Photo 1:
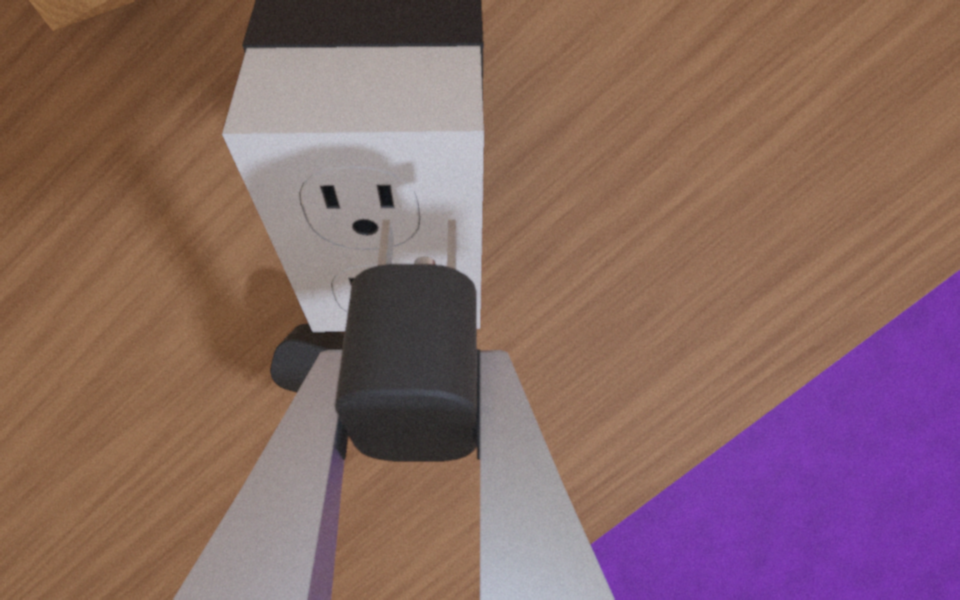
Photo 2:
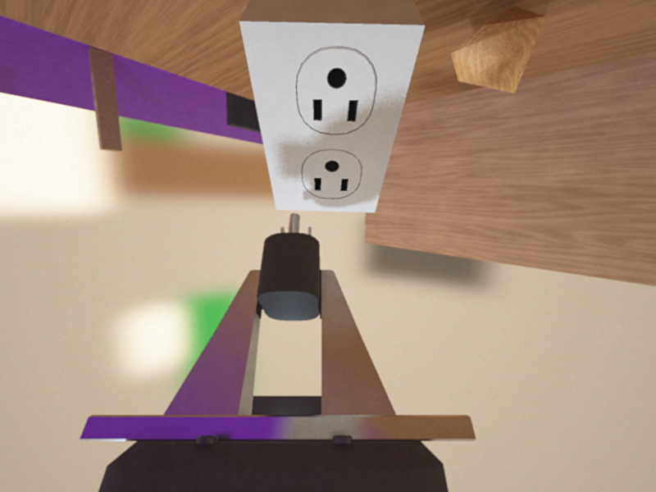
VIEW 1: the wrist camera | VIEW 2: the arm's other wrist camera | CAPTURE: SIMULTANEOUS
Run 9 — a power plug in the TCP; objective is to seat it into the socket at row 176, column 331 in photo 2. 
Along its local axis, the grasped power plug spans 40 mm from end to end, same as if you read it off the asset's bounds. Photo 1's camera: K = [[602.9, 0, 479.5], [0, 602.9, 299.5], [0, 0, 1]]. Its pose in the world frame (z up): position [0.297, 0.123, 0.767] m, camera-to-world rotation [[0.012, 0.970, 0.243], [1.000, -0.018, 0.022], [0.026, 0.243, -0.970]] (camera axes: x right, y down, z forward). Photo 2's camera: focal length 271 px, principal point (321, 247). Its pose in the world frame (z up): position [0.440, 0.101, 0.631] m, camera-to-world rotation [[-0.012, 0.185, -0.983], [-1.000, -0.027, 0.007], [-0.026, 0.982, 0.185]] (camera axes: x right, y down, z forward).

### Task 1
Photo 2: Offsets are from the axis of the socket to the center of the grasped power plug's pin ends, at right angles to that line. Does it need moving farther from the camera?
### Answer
No.
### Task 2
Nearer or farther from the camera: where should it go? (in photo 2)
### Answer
nearer
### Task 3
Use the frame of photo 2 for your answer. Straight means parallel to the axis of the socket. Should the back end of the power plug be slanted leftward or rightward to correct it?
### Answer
It should be slanted leftward.
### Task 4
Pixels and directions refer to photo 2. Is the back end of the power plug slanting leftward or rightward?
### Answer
It slants rightward.
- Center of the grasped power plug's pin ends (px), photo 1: (422, 244)
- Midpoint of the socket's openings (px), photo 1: (361, 211)
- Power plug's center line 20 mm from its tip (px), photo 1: (417, 329)
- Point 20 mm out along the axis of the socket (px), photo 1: (354, 281)
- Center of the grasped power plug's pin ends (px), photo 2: (295, 223)
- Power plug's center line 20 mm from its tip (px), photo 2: (293, 261)
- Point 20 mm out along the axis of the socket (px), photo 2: (331, 209)
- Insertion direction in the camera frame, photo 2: [0.03, -0.84, 0.54]
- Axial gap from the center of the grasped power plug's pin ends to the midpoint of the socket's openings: 19 mm
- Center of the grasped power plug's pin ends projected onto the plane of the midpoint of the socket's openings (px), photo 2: (298, 193)
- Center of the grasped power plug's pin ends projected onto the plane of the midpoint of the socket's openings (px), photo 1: (424, 176)
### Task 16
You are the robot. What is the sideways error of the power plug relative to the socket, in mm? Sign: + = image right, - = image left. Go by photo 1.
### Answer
+14 mm
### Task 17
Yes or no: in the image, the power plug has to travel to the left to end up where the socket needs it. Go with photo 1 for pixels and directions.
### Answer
Yes
